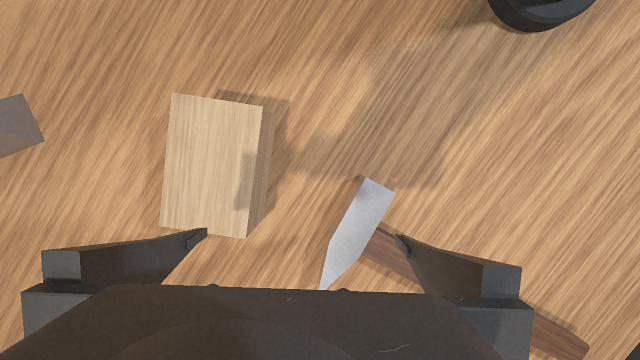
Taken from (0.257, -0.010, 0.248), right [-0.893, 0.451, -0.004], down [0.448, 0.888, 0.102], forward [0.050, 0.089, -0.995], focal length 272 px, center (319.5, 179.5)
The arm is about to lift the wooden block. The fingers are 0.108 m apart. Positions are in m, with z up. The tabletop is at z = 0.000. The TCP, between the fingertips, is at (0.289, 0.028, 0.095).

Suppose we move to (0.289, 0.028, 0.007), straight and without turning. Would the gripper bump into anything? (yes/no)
yes

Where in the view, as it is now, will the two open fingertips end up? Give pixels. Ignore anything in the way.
(248, 203) and (368, 207)

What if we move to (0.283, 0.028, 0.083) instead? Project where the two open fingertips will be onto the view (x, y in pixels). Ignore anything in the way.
(224, 221) and (399, 227)

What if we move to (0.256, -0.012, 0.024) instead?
(255, 147) and (387, 151)
